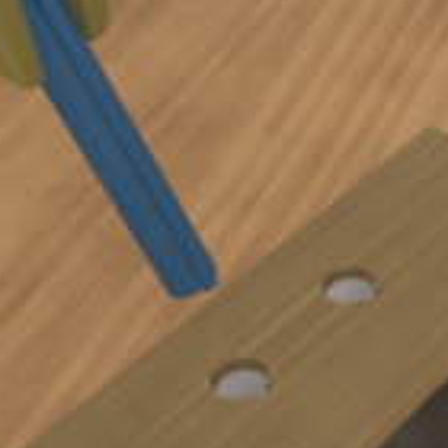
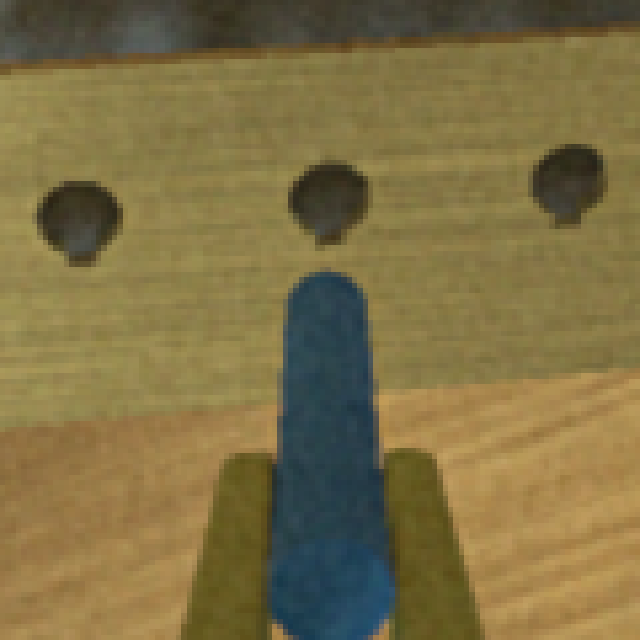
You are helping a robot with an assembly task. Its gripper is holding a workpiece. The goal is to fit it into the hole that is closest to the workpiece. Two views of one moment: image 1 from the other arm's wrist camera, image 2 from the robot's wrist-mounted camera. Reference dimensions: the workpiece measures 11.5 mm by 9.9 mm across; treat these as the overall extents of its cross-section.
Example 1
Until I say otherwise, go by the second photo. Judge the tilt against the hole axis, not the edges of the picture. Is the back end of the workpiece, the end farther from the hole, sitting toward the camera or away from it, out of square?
Toward the camera

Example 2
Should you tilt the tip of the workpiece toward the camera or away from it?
toward

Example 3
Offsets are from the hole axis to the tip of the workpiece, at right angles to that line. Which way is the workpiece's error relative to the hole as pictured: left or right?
Left

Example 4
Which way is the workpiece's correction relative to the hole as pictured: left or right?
Right

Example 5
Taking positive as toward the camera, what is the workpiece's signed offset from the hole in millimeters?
+2.1 mm

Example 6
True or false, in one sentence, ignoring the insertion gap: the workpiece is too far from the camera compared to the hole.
False, it is not too far from the camera.

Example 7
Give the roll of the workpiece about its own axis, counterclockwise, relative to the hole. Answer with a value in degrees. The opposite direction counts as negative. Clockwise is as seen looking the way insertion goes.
-1
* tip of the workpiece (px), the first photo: [191, 279]
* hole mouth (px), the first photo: [239, 378]
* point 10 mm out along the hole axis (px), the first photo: [231, 342]
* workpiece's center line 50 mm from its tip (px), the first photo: [56, 51]
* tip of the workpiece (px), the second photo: [326, 310]
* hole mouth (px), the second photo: [329, 199]
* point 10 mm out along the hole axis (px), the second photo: [340, 235]
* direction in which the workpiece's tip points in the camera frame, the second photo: [-0.03, -0.22, 0.97]
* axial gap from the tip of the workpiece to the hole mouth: 29.3 mm
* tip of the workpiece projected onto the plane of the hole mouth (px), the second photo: [295, 194]
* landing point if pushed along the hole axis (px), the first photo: [219, 389]
